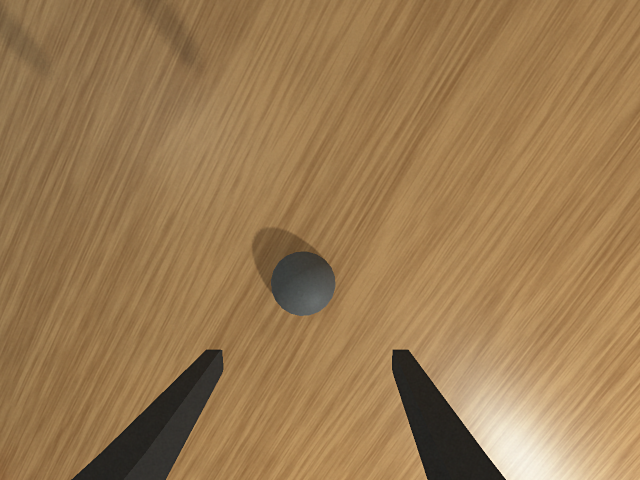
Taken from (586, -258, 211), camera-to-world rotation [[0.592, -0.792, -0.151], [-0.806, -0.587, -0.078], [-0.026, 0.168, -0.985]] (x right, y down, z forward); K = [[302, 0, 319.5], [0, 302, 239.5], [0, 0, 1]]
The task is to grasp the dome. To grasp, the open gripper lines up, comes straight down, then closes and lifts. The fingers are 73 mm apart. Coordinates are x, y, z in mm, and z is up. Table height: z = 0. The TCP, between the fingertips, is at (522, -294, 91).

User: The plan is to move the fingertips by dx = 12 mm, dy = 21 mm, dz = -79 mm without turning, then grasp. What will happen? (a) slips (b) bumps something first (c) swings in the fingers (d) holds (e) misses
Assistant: a

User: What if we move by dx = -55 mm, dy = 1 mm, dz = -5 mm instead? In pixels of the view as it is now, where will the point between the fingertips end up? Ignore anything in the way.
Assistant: (238, 437)

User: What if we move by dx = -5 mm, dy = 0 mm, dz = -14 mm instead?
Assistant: (302, 350)
